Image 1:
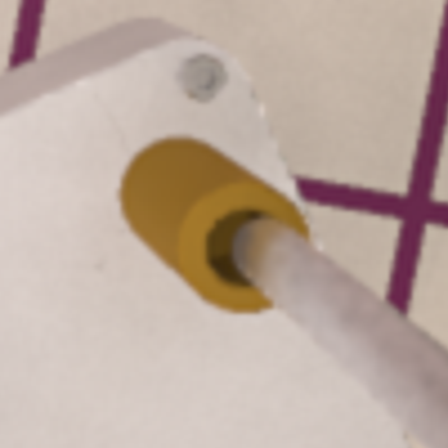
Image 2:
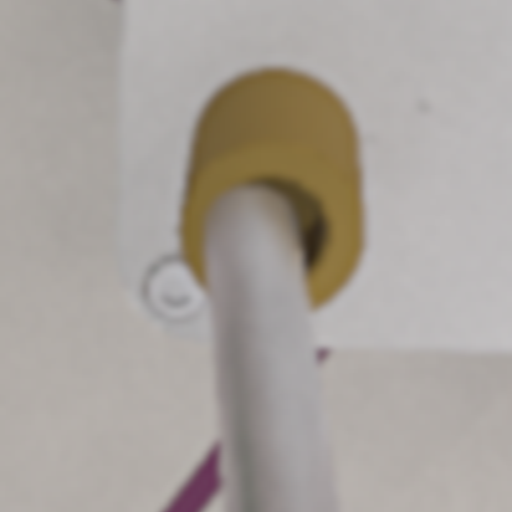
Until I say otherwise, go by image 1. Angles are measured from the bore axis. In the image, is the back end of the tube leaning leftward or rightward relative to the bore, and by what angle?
Leftward, 5°

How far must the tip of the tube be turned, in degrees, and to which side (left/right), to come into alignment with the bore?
5 degrees, left

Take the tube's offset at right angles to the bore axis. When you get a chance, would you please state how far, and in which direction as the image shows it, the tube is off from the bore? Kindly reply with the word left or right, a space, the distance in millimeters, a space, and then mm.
right 1.8 mm

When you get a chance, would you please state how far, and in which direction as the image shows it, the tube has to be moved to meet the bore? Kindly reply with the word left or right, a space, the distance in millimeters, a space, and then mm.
left 1.8 mm

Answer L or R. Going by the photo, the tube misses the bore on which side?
R

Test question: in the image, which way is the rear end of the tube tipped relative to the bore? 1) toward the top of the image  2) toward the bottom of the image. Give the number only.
1
